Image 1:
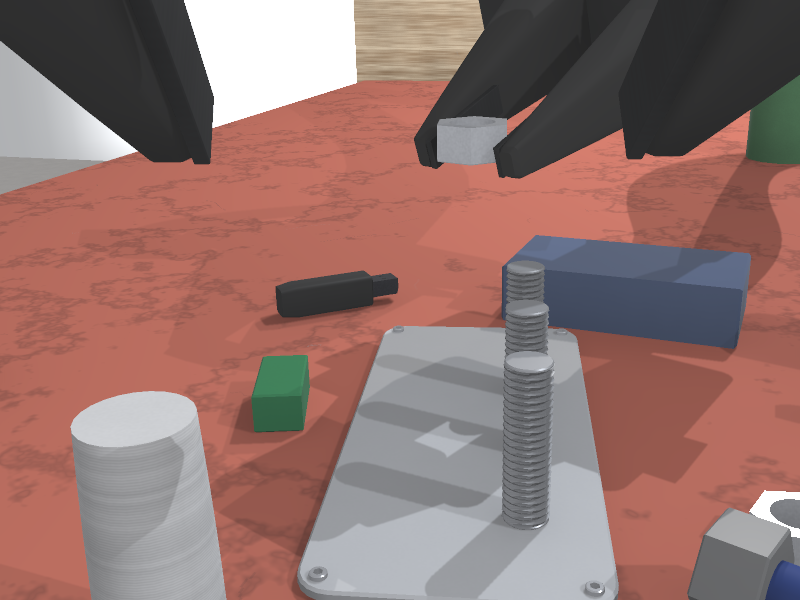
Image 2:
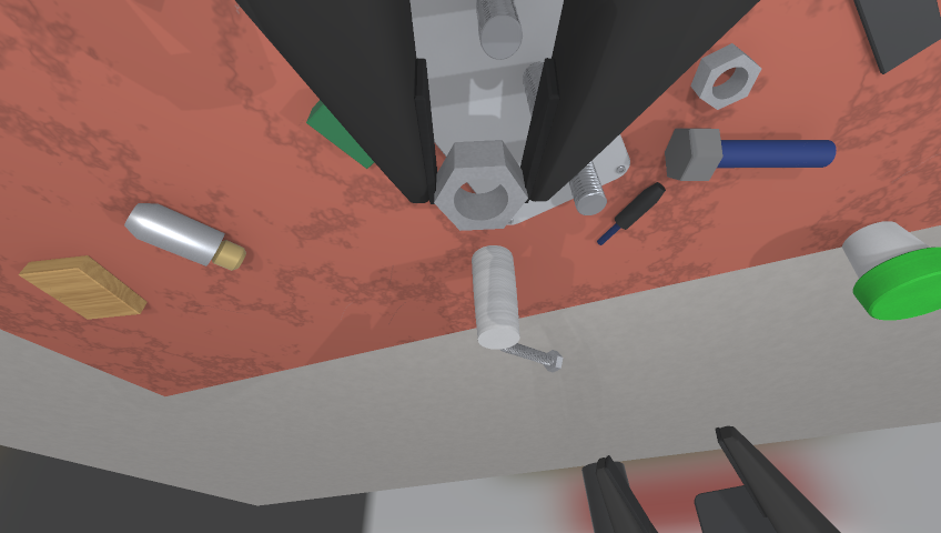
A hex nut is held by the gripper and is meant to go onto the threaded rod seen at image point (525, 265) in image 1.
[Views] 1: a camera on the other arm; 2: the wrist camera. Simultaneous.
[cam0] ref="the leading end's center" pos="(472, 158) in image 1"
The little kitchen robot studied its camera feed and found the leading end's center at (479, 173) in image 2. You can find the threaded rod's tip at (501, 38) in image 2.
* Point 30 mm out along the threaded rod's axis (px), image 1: (527, 169)
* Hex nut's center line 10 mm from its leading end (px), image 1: (472, 122)
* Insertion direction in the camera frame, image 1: [0.03, 0.94, 0.34]
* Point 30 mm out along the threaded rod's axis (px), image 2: (511, 93)
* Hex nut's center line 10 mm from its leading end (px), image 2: (481, 200)
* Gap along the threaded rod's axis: 35.6 mm
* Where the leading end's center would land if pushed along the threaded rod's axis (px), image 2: (474, 101)
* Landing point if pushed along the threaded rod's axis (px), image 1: (472, 276)
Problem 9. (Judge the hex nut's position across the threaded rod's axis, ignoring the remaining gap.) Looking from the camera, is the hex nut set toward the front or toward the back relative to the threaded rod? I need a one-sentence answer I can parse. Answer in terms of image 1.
It is set toward the front.
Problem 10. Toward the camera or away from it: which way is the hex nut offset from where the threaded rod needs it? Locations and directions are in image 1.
Toward
